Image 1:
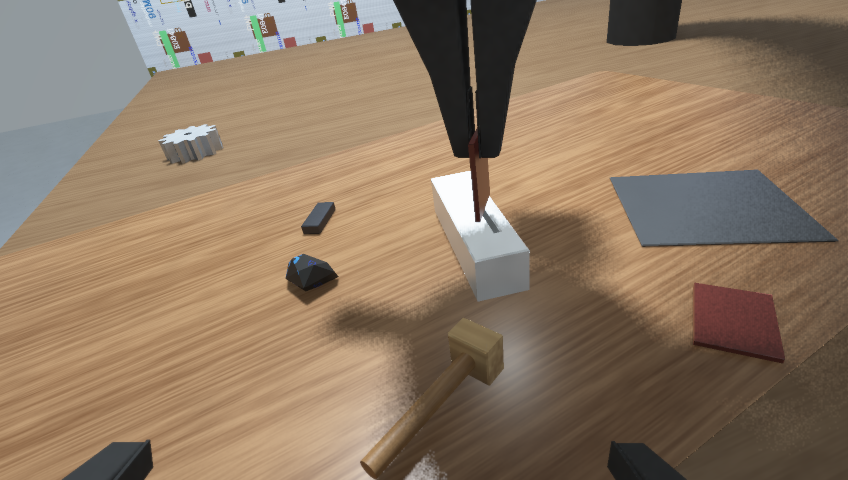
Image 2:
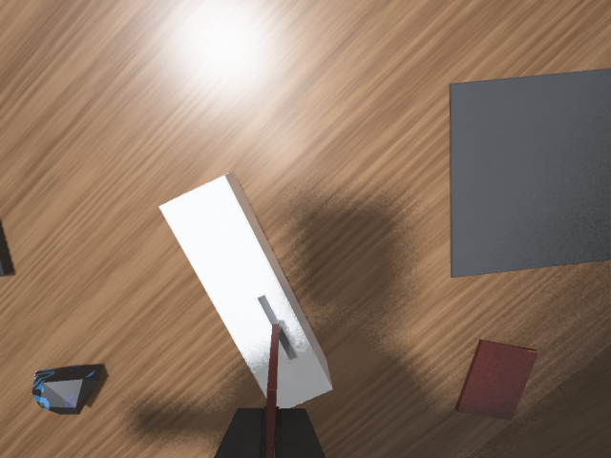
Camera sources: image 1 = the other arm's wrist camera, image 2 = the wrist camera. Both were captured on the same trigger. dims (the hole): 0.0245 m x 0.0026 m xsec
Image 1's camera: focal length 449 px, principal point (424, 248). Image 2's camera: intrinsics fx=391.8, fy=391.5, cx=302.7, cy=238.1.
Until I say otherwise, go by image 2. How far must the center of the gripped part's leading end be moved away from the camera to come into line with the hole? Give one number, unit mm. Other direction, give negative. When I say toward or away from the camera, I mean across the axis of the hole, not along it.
-6

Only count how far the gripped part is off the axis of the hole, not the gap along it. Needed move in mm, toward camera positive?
6 mm

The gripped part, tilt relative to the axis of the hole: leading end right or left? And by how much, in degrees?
1° right

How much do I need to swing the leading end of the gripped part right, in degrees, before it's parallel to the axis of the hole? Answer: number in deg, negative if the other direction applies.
-1

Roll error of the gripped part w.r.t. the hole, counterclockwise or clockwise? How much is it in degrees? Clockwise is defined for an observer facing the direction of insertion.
27° clockwise

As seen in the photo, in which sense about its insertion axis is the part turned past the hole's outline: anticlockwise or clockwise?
clockwise

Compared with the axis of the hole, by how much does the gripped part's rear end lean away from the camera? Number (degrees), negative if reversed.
0

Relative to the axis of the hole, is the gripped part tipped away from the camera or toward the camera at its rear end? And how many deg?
0°

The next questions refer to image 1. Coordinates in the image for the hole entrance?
(487, 217)

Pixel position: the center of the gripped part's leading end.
(483, 207)

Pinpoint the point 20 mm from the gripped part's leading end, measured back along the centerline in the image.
(479, 162)

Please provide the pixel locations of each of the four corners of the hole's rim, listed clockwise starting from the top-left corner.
(476, 205), (482, 204), (500, 231), (494, 232)

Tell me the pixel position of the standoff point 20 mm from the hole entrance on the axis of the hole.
(485, 175)

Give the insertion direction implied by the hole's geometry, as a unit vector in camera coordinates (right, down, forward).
[0.12, 0.83, 0.55]

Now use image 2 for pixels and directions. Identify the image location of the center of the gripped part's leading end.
(274, 359)

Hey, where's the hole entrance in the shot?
(277, 329)

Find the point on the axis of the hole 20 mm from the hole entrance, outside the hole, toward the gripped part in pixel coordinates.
(277, 363)

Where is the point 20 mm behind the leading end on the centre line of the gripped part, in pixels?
(272, 402)

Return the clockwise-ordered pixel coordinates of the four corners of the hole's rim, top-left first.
(257, 299), (264, 295), (297, 358), (290, 361)

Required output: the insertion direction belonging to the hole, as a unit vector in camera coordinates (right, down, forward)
[-0.06, -0.24, 0.97]

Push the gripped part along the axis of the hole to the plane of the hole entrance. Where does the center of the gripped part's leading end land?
(275, 345)

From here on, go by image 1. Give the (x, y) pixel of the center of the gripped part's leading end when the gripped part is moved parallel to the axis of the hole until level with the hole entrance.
(484, 224)
